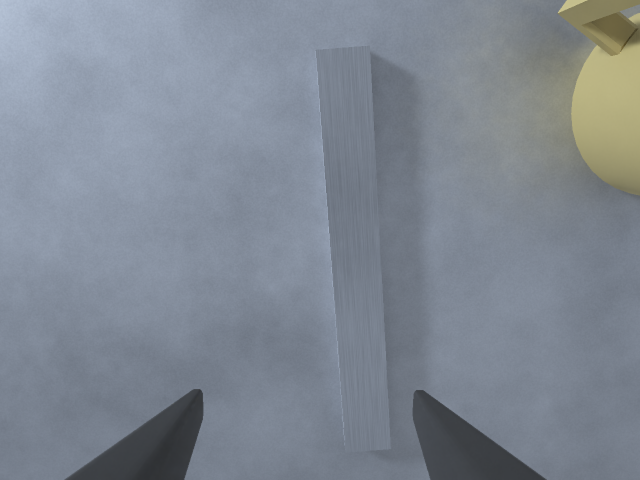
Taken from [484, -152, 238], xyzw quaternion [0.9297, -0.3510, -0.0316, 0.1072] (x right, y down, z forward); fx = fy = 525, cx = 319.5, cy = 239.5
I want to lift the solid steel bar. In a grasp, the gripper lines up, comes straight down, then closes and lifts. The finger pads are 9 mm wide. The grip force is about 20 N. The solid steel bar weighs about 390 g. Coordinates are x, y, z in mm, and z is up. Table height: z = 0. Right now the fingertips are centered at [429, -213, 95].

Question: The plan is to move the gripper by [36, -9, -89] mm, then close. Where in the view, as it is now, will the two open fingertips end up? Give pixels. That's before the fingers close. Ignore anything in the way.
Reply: [313, 267] and [450, 268]

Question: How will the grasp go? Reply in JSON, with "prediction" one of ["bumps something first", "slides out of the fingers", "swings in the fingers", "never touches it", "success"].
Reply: {"prediction": "success"}
